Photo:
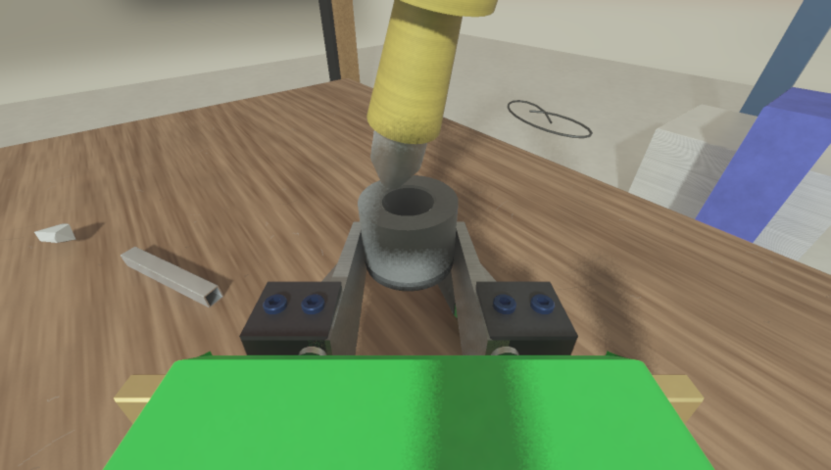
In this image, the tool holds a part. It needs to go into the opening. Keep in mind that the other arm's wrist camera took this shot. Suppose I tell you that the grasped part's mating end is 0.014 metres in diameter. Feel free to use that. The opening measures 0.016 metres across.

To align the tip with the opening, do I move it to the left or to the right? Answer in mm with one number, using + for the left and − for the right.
-4.7
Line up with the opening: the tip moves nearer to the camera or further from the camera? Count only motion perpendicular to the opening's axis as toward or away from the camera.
Further
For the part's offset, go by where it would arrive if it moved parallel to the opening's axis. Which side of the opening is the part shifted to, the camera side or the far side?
The camera side, 1.5 mm.
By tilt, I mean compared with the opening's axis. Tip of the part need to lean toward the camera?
Yes
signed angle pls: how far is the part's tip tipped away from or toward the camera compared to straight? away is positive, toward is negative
+10°
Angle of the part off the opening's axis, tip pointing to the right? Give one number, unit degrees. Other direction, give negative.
-12
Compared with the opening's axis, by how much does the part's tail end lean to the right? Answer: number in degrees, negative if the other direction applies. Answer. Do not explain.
12
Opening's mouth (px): (407, 199)
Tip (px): (391, 182)
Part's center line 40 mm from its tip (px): (423, 33)
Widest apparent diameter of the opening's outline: 52 px
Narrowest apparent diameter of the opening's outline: 29 px
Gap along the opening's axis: 7.2 mm
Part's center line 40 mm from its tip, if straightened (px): (382, 21)
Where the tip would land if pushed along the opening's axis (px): (392, 202)
